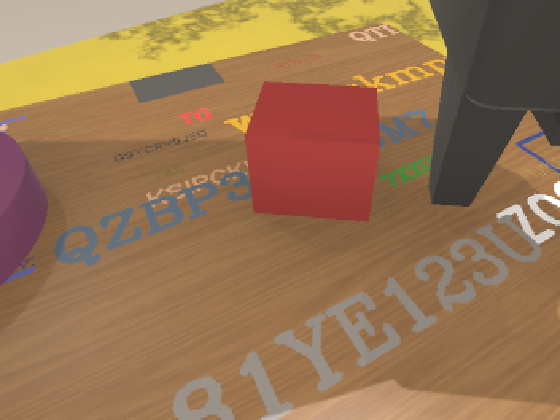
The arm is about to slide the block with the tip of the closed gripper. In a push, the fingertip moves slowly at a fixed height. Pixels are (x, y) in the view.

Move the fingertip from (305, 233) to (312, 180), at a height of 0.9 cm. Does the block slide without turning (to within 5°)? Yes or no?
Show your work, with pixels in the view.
In the view, it goes mostly up.
The center of mass is at (315, 149). Projected to the push's height, it's at (314, 170).
The push's line passes through the center of mass.
Pushing up, through the center of mass, slides it with almost no turn.
Answer: Yes
